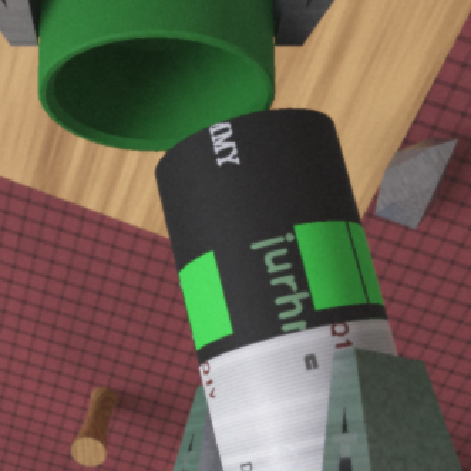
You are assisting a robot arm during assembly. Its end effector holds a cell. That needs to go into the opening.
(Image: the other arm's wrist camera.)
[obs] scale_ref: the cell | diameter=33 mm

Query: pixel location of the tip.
[243, 152]
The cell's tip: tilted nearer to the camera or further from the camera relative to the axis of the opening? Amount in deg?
nearer, 3 degrees
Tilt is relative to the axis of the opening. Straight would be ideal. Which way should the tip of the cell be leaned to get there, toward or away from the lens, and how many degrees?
Away from the lens, 3°
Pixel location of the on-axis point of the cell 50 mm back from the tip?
[312, 424]
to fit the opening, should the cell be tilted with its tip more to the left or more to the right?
right
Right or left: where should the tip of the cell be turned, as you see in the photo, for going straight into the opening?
right
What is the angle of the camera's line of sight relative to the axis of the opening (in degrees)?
62 degrees
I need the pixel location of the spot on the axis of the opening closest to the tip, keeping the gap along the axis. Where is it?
[156, 121]
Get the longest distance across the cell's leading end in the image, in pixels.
187 px
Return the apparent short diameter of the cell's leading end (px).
68 px
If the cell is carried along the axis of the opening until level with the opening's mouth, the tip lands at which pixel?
[242, 133]
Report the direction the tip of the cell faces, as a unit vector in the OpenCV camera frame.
[-0.22, -0.96, 0.15]
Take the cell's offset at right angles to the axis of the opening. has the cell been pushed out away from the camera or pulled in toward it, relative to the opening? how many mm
pushed out away from the camera, 12.7 mm
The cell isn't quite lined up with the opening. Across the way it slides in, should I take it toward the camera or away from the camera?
toward
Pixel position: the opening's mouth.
[156, 101]
